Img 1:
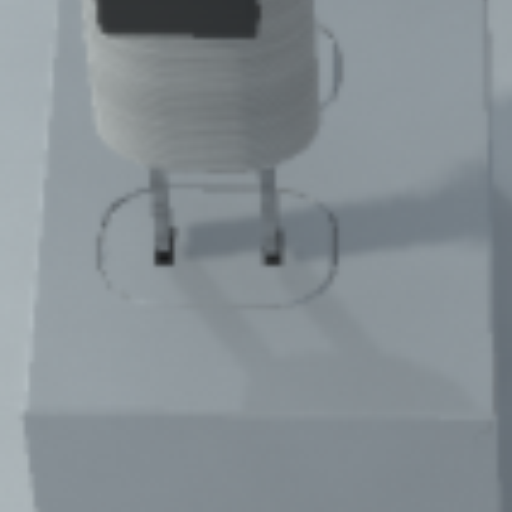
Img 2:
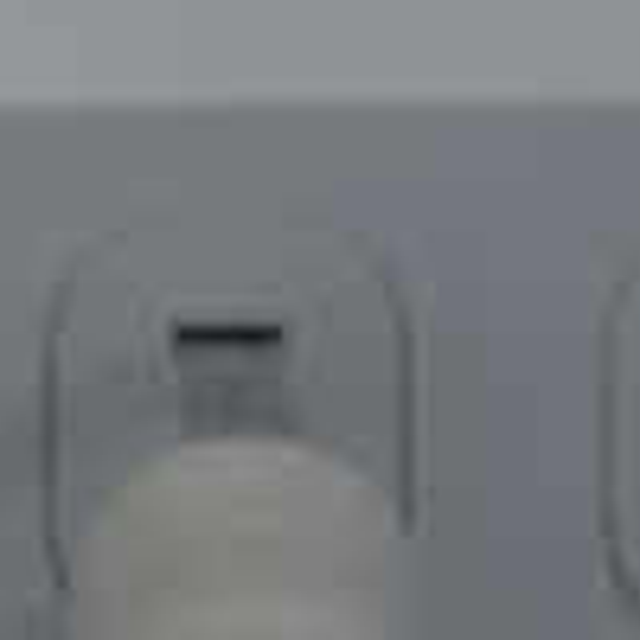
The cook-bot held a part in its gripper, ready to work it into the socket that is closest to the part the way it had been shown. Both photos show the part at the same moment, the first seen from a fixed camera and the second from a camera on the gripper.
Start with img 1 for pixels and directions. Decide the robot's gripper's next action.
It's lined up and straight, so slide it straight in.
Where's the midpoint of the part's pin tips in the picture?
[218, 237]
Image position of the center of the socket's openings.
[219, 246]
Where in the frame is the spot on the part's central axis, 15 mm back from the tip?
[209, 133]
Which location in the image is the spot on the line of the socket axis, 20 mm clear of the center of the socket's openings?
[207, 107]
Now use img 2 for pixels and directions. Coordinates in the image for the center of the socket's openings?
[228, 442]
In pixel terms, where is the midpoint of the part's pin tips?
[229, 456]
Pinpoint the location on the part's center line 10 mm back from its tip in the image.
[239, 578]
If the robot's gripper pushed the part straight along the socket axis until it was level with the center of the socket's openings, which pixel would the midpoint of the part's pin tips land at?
[228, 442]
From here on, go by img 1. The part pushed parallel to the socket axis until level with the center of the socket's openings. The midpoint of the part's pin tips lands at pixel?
[218, 246]
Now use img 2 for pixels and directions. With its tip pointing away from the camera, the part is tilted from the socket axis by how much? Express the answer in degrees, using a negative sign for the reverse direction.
0
